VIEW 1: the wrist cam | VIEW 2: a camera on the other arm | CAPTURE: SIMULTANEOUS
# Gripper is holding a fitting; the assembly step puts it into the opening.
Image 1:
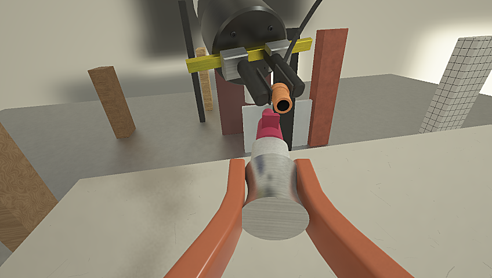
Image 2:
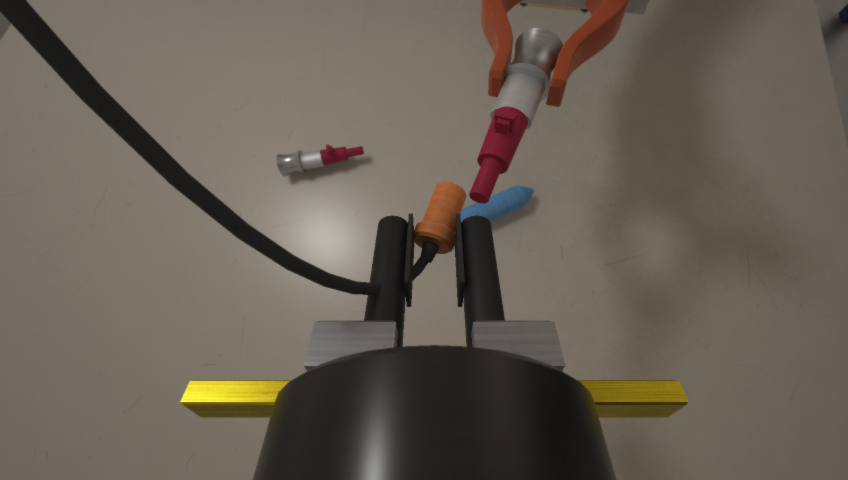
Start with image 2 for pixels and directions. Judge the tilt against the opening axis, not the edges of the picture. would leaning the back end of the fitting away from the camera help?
yes

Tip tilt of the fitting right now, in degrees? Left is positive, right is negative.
+4°

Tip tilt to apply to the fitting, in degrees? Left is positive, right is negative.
-4°

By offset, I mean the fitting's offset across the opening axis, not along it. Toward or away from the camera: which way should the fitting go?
Toward the camera

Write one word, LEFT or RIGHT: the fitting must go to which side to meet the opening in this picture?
LEFT

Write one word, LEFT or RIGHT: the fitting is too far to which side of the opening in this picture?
RIGHT
